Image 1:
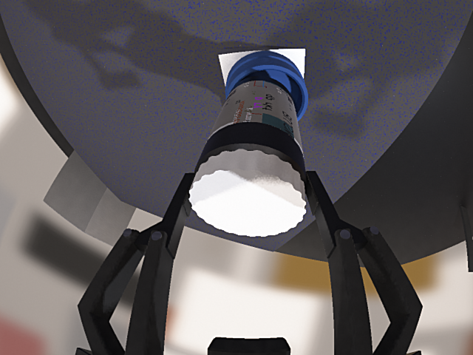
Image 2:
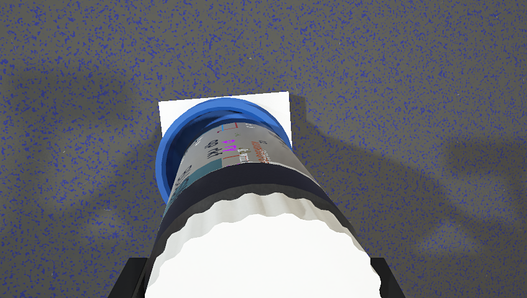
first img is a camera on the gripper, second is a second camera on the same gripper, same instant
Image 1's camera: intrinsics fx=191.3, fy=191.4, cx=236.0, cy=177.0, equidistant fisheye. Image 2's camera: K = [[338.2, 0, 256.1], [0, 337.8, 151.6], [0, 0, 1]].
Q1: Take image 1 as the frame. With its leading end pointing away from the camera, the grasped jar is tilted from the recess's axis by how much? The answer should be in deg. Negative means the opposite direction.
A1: 9
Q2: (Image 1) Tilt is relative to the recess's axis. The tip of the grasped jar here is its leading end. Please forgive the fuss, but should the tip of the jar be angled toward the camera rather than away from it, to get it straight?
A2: Yes
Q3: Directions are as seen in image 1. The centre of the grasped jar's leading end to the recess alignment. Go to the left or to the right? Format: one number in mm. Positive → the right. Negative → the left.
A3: 7.4
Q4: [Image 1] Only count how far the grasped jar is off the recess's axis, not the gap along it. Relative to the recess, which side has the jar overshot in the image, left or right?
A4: Left
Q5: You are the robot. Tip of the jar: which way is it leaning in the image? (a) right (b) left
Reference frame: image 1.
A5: a
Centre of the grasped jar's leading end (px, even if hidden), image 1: (260, 106)
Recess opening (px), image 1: (267, 103)
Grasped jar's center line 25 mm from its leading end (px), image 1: (258, 119)
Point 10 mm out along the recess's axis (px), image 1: (268, 108)
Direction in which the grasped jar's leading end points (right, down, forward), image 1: [0.15, -0.73, 0.66]
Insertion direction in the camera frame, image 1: [0.04, -0.82, 0.57]
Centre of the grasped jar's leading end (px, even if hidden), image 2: (237, 172)
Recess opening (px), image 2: (224, 170)
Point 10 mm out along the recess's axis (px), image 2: (223, 173)
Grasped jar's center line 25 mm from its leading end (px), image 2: (240, 189)
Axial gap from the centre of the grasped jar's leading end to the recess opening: 6.3 mm
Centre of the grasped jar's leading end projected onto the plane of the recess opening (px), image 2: (237, 170)
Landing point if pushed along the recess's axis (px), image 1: (259, 103)
